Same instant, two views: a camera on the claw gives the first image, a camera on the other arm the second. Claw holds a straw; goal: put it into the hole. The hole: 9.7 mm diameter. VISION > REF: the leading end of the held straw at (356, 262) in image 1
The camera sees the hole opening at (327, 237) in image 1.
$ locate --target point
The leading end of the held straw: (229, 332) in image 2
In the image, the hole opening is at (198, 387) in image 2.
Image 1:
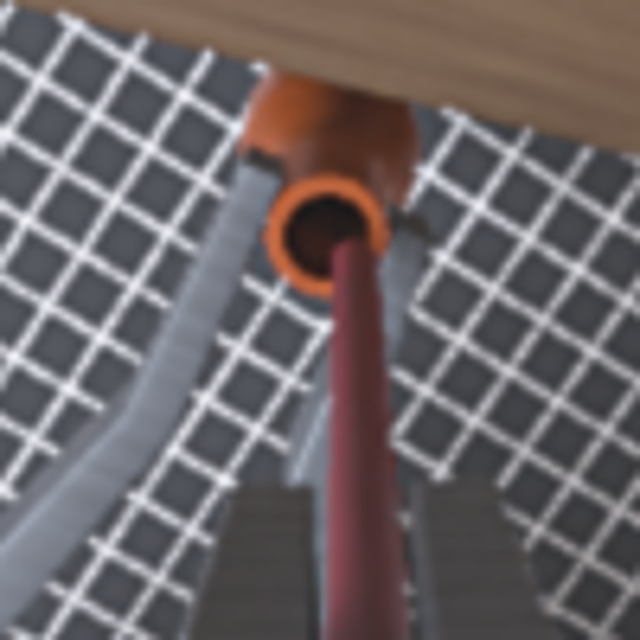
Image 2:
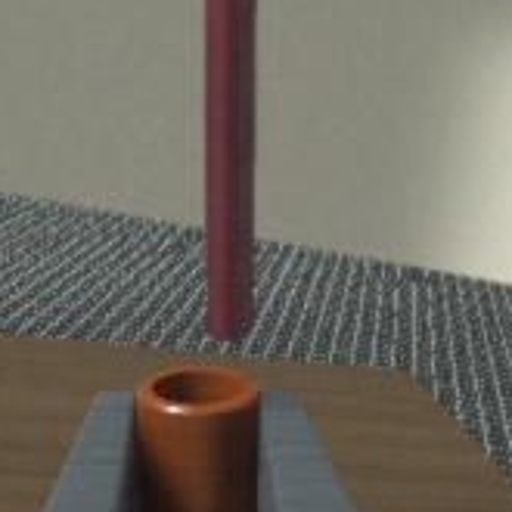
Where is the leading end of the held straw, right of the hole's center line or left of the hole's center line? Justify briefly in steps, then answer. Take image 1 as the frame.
Tip at (356, 262), hole at (327, 237)
Gap along the axis ≈ 6.1 mm
Pushed straight in, it lands at (355, 250)
Its miss has a component of 28.0 px right
Scale that way ≈ 9.54 px/mm
Offset = 28.0 / 9.54 = 2.9 mm
Answer: Right

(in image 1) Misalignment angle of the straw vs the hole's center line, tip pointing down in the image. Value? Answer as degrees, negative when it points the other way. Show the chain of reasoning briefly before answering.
Tip at (356, 262)
50 mm back along its center line: (359, 381)
If it were straight, that would be at (359, 383)
The difference has a component of 2.0 px up in the image
At about 11.91 px/mm, that's 2.0 / 11.91 = 0.2 mm
Its rear end leans asin(0.2 / 50) = 0° that way
Answer: 0

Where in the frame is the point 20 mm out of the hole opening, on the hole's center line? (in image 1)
(326, 276)

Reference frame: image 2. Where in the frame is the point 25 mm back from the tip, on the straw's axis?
(230, 82)

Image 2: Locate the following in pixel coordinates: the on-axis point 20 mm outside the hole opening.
(197, 197)

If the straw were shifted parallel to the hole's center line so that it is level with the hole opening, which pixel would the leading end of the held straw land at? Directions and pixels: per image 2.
(229, 387)
